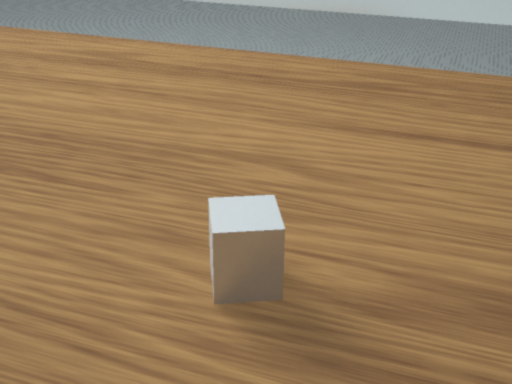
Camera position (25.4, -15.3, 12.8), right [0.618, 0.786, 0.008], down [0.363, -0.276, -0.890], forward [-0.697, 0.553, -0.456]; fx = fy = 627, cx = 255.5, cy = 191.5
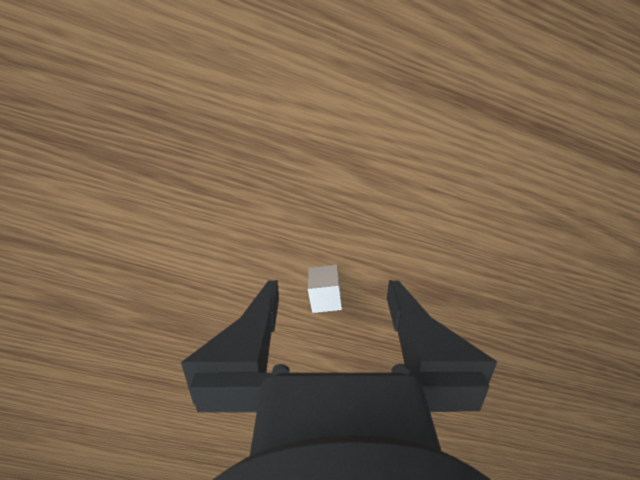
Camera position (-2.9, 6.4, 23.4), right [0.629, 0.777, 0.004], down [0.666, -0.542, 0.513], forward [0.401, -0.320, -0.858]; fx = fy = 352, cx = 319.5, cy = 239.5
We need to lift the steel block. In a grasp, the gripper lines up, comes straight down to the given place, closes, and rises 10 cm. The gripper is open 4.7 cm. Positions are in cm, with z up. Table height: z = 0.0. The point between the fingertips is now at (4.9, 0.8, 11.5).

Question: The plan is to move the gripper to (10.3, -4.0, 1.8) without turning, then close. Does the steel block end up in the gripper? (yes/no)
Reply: yes

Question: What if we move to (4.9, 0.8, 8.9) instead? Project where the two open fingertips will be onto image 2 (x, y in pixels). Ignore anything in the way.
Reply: (283, 256) and (378, 256)

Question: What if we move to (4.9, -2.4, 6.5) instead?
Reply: (246, 263) and (327, 262)

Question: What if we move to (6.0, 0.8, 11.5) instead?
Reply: (295, 304) and (400, 303)

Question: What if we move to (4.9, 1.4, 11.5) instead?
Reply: (288, 282) and (398, 282)
